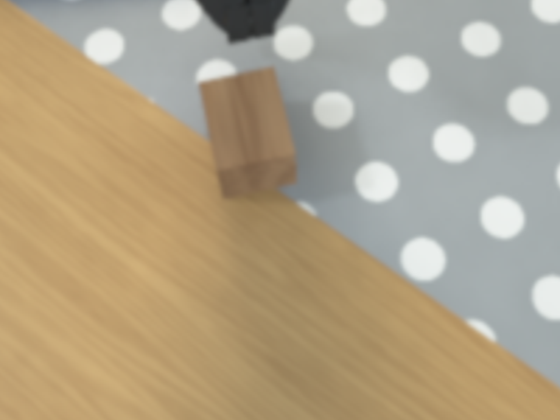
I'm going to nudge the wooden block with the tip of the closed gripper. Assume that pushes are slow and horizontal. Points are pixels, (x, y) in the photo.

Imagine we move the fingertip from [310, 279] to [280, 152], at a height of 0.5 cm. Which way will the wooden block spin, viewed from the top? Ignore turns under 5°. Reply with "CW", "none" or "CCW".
CCW
